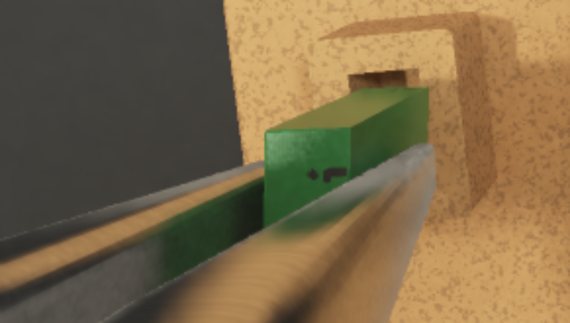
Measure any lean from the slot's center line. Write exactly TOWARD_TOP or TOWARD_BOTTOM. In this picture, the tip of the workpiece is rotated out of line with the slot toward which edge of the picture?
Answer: TOWARD_BOTTOM
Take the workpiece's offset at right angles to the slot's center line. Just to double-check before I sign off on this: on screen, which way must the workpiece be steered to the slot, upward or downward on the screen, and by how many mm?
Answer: Upward, 0.7 mm
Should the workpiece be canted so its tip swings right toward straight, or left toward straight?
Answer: Right
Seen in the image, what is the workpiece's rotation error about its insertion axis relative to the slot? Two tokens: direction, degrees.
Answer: clockwise 4.7
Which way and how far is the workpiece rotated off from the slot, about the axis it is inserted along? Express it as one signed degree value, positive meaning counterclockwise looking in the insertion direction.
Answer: -4.7°
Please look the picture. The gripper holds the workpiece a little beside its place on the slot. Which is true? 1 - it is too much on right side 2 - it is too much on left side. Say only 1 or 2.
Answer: 1
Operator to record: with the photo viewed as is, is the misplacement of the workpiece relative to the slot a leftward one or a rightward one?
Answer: Rightward
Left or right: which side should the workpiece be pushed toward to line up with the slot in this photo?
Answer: left
